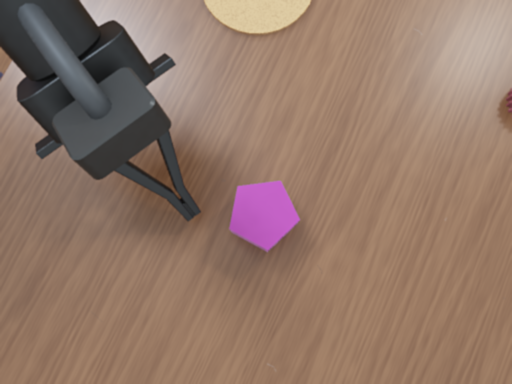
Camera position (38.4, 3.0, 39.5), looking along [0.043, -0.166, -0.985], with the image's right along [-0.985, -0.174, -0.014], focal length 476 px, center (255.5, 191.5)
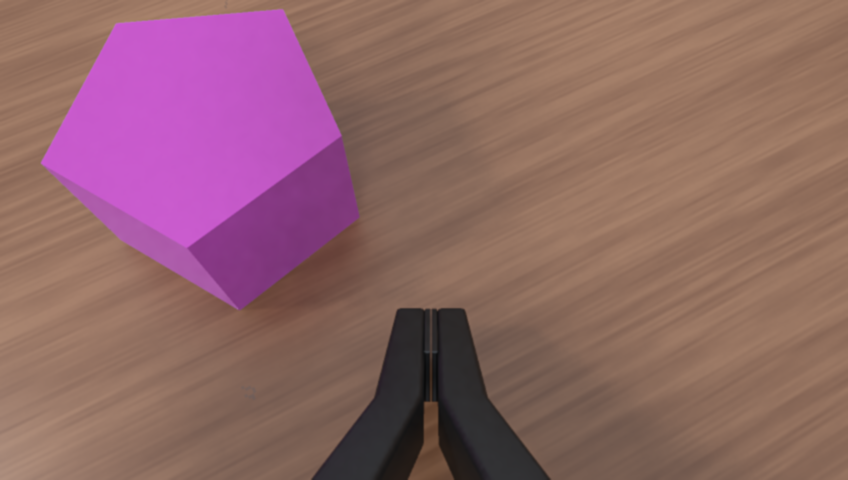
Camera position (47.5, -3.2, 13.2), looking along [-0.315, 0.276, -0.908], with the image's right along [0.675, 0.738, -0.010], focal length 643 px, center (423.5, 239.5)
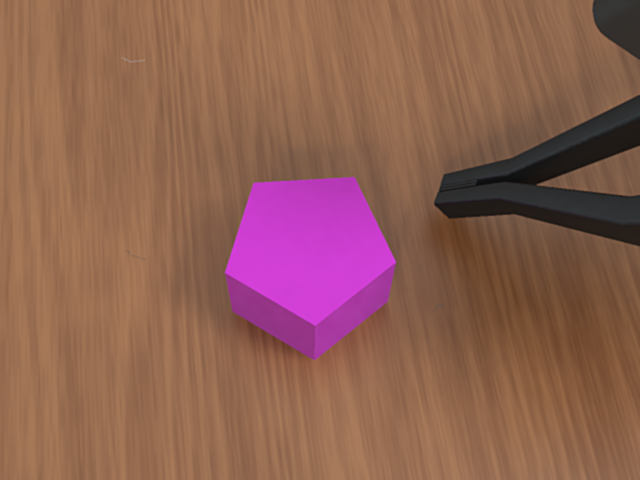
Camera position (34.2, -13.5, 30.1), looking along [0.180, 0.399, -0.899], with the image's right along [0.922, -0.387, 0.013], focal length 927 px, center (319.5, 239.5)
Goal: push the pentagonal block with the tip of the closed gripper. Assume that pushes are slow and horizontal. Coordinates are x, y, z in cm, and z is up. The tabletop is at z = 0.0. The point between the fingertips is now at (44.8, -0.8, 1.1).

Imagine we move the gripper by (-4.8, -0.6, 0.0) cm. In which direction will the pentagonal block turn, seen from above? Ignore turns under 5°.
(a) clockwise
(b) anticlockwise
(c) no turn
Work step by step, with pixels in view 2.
The push goes from (431, 331) to (259, 192).
In view 2, it goes mostly left.
The center of mass is at (220, 157). Projected to the push's height, it's at (228, 170).
The push's line passes through the center of mass.
Pushing left, through the center of mass, slides it with almost no turn.
Answer: c
